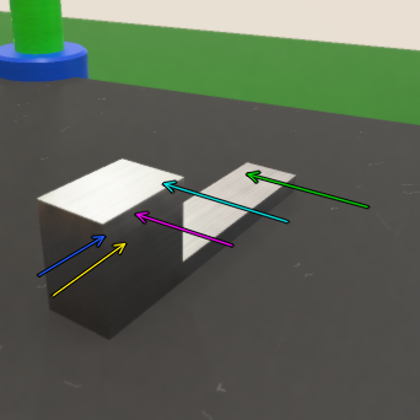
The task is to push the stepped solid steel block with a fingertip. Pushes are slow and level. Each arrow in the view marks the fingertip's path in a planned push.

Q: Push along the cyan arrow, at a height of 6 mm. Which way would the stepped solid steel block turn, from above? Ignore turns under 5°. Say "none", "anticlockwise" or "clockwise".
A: anticlockwise

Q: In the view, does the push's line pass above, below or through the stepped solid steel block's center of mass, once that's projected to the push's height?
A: Above it

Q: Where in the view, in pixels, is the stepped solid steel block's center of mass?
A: (156, 231)

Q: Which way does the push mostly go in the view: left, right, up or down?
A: left

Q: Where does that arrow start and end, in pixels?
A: From (287, 221) to (164, 183)
